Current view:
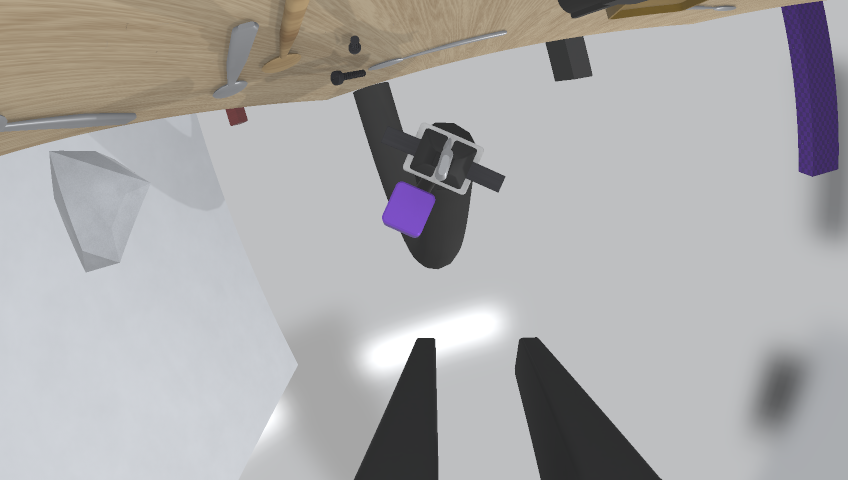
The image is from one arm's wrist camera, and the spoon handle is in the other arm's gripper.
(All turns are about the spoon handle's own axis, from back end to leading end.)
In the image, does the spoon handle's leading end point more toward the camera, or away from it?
Toward
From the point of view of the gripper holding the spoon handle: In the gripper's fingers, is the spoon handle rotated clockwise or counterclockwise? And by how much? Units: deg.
6 degrees clockwise
